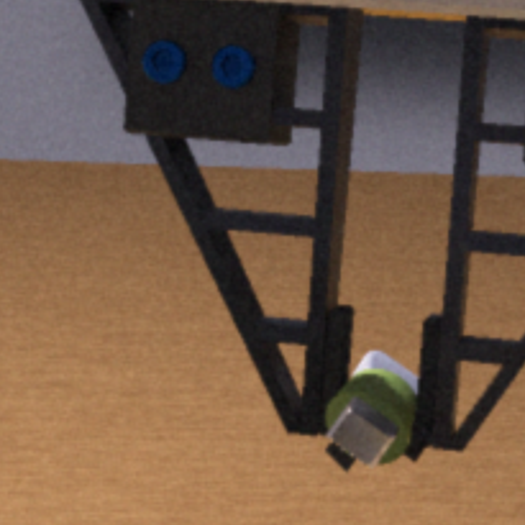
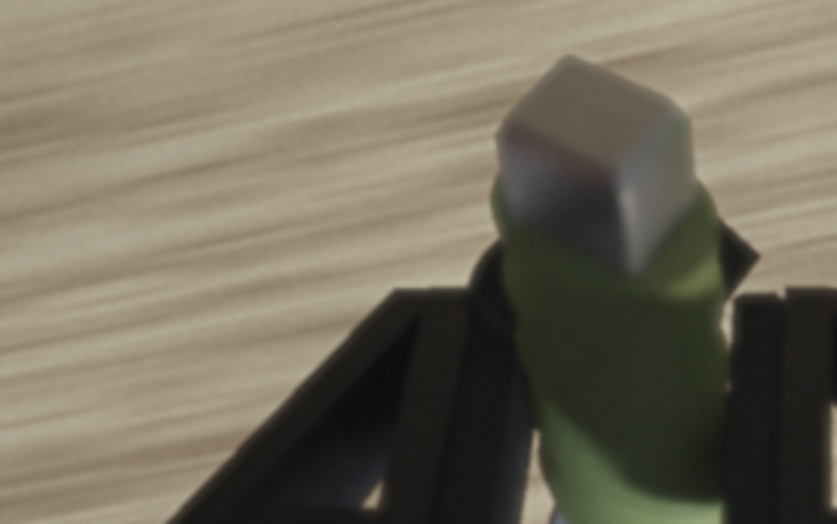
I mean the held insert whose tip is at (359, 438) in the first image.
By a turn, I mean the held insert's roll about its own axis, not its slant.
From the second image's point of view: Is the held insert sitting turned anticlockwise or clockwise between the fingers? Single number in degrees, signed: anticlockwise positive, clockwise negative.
-30
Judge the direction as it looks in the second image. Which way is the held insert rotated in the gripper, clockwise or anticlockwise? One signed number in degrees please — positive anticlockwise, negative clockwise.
-30
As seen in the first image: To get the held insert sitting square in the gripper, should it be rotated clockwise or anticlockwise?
Anticlockwise
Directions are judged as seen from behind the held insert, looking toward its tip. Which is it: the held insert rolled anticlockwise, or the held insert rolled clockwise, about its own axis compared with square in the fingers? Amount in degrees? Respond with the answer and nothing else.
Anticlockwise, 30 degrees
